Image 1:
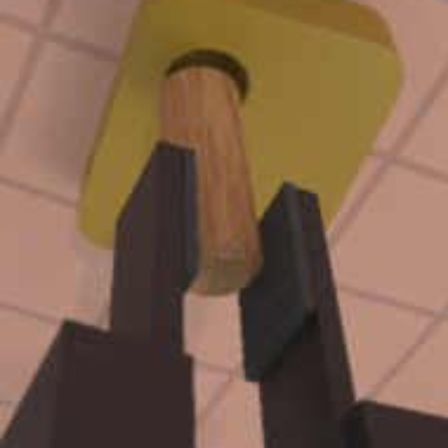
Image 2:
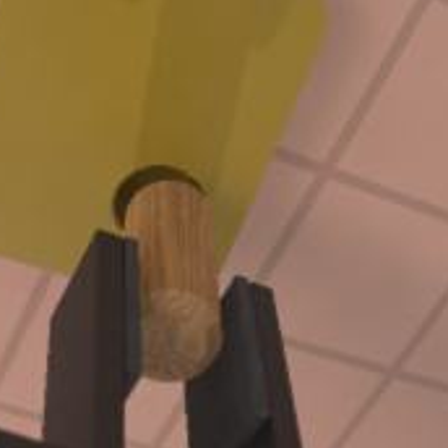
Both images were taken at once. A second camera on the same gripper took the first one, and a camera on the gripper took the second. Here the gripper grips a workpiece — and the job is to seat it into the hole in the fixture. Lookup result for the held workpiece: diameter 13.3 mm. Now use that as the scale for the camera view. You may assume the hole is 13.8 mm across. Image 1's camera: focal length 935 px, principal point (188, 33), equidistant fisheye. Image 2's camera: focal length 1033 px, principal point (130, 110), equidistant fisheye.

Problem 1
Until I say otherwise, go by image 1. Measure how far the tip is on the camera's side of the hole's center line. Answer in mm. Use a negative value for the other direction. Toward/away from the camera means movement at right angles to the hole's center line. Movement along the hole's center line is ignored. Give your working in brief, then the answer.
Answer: Image 1: tip at (196, 89), hole at (206, 86)
Image 2: tip at (169, 216), hole at (158, 206)
Let g be the gap along the axis, d the offset away from image 1's camera, and s the offset to the right in image 1
s ≈ -1.6 mm
In image 1 it looks 0.5 mm out along the axis: 0.55 g + 0.83 d + 0.01 s = 0.5
In image 2 it looks 1.7 mm out along the axis: 0.55 g - 0.83 d - 0.07 s = 1.7
Solving: g = 1.9 mm, d = -0.6 mm
Answer: 0.6
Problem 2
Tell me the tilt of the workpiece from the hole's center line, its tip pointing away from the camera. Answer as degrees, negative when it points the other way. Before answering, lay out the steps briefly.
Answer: Tip at (196, 89)
30 mm back along its center line: (211, 233)
If it were straight, that would be at (197, 209)
The difference has a component of 26.5 px away from the camera
At about 5.27 px/mm, that's 26.5 / 5.27 = 5.0 mm
Its rear end leans asin(5.0 / 30) = 10° that way, so its tip points toward the camera
Answer: -10
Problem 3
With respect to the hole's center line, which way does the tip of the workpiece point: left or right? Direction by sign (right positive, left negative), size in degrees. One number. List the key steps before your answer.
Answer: Tip at (196, 89)
30 mm back along its center line: (211, 233)
If it were straight, that would be at (197, 209)
The difference has a component of 14.4 px right
At about 7.12 px/mm, that's 14.4 / 7.12 = 2.0 mm
Its rear end leans asin(2.0 / 30) = 4° that way, so its tip points left
Answer: -4
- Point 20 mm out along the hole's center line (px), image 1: (207, 160)
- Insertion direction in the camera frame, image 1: [0.01, -0.50, 0.86]
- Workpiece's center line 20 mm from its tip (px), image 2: (168, 276)
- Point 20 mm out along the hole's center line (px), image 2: (166, 285)
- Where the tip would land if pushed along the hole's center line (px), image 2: (168, 209)
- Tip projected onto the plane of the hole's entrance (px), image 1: (196, 83)
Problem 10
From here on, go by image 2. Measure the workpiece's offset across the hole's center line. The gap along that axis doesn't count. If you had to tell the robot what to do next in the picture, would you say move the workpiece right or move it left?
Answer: I'd say move it left.
